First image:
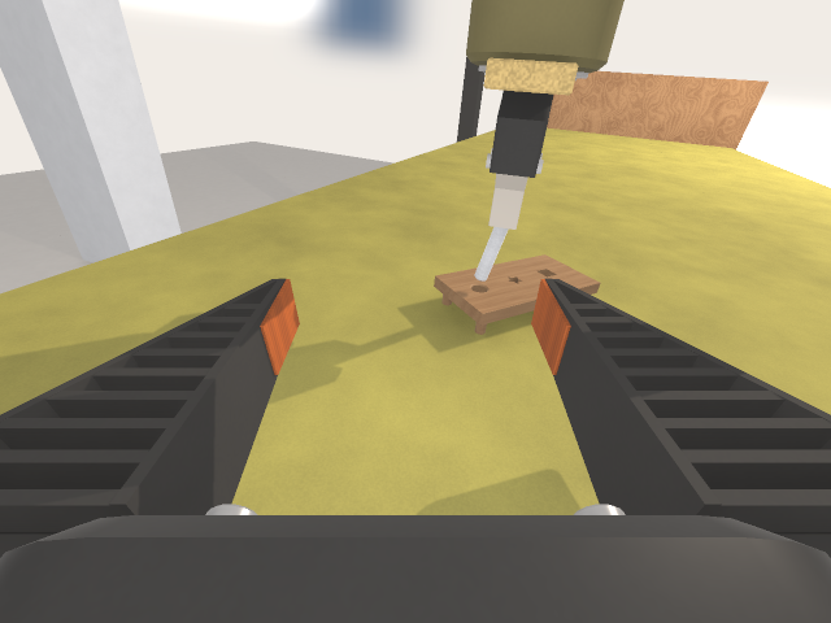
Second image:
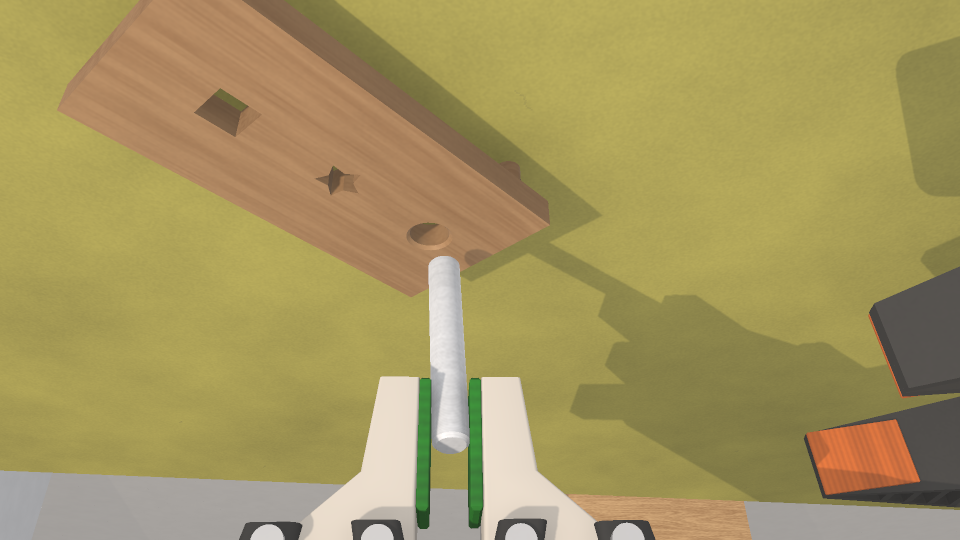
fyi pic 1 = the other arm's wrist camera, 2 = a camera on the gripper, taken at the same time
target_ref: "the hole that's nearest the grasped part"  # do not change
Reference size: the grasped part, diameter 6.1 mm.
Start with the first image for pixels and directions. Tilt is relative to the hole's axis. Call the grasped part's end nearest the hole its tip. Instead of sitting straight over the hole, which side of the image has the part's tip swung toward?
Left
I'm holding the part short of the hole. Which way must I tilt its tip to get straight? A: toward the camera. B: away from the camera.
A
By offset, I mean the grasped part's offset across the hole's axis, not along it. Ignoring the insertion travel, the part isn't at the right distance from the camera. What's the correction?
Move it farther from the camera.
